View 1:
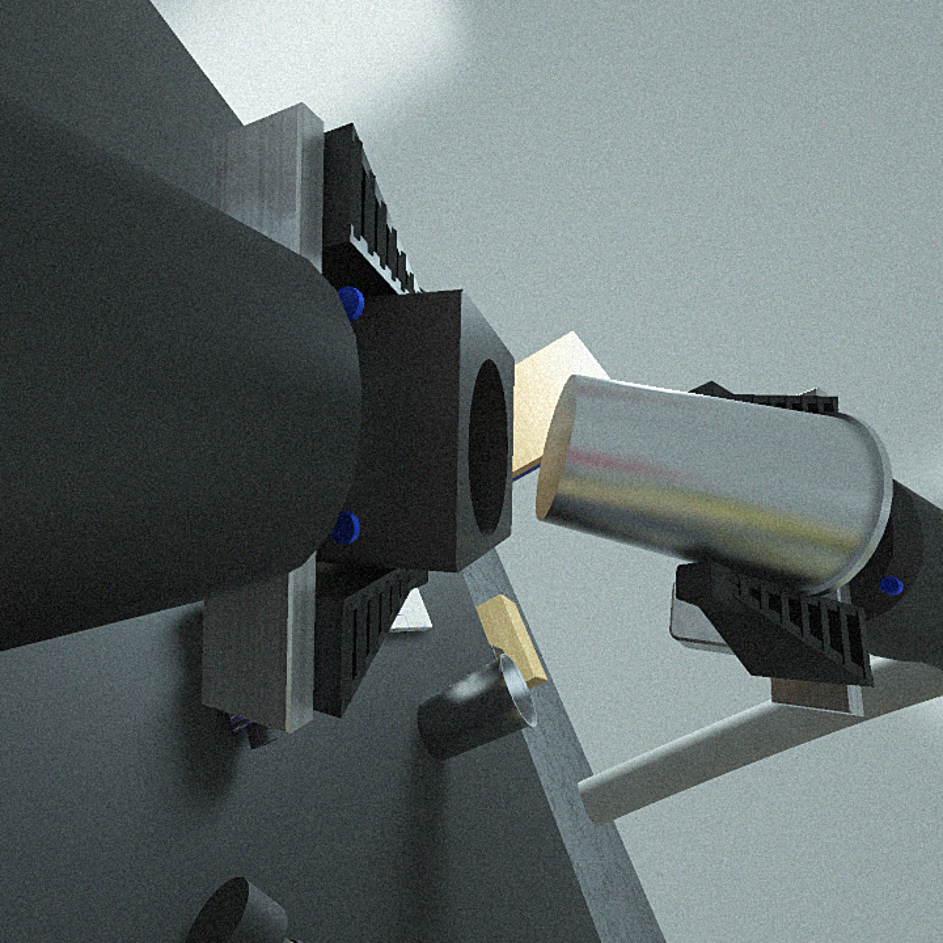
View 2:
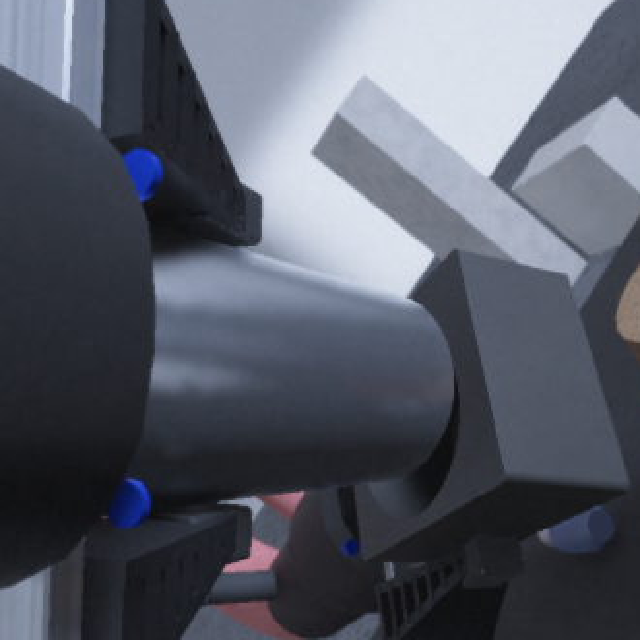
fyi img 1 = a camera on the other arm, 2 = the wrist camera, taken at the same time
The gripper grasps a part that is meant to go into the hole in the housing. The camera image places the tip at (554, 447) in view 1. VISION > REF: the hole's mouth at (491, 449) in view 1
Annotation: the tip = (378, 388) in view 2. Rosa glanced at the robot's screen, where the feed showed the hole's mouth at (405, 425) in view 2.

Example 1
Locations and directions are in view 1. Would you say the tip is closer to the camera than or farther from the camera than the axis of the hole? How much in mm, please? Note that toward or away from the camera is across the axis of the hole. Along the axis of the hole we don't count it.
farther, 14.1 mm

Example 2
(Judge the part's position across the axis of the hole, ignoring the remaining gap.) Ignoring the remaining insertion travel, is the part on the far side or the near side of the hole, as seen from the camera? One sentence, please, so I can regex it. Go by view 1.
It is on the far side.

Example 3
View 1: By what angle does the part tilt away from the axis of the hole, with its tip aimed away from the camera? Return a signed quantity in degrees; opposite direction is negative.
-15

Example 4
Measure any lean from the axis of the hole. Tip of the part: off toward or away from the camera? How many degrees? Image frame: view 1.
Toward, 15°

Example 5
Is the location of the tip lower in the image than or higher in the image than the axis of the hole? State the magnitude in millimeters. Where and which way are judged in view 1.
higher, 0.5 mm

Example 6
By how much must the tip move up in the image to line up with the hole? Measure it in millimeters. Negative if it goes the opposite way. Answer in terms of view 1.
-0.5

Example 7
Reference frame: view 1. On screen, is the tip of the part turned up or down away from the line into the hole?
up

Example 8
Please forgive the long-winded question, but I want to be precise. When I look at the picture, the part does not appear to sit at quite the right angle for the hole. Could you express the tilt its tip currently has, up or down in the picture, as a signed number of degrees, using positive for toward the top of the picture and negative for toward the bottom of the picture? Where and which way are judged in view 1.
+12°
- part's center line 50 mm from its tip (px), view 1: (729, 486)
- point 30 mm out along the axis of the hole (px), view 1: (612, 450)
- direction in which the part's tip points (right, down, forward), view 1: [-0.98, -0.22, 0.00]
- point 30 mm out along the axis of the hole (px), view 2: (291, 412)
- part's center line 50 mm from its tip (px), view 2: (181, 372)
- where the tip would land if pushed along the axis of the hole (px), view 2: (435, 395)
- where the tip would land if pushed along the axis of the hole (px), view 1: (502, 447)
